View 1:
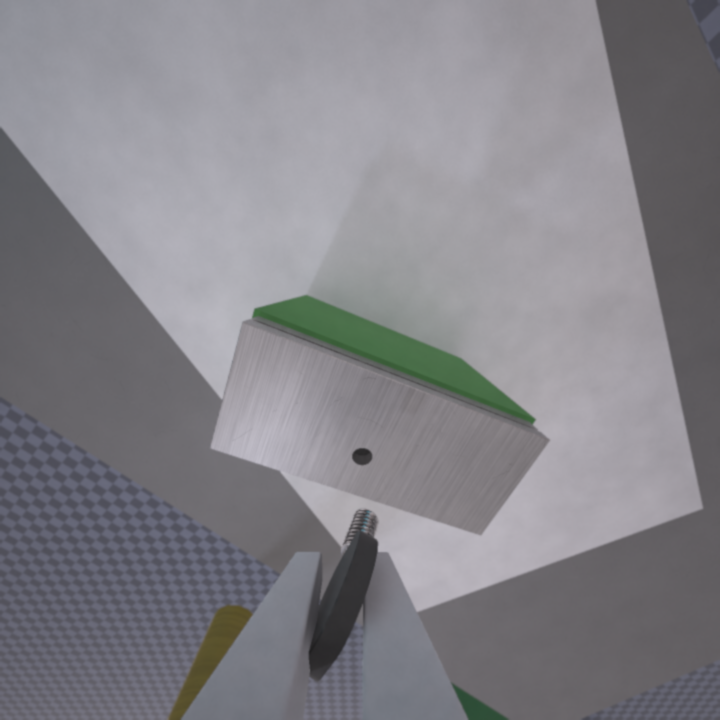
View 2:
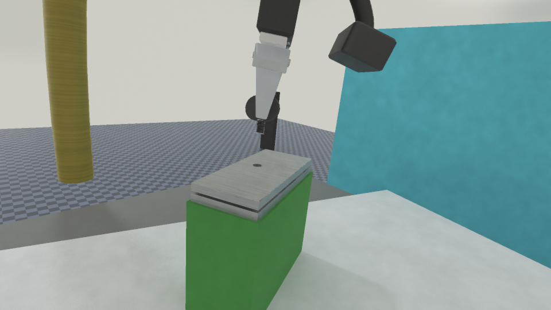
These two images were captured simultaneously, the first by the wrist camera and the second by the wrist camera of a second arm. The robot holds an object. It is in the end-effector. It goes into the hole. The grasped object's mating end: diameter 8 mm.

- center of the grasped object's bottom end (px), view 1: (366, 517)
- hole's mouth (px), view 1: (362, 456)
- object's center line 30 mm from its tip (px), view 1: (326, 635)
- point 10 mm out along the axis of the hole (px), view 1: (362, 473)
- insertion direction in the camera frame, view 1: [0.00, -0.32, 0.95]
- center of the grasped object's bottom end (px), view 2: (259, 133)
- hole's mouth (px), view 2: (257, 165)
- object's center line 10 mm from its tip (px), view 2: (261, 122)
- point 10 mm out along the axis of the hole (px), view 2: (258, 155)
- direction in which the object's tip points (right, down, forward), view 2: [-0.10, 1.00, 0.00]
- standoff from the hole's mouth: 3.03 cm
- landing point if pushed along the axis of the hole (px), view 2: (257, 165)
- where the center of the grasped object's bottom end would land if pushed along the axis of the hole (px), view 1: (366, 456)
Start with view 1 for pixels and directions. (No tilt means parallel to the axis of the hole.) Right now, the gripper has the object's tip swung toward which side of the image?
Right
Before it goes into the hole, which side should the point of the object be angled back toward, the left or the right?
It should be angled back toward the left.
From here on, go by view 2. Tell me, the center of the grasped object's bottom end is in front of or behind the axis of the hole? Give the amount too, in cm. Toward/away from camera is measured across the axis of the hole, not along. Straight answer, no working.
in front, 0.16 cm
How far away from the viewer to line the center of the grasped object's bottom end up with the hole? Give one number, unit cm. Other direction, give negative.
0.16
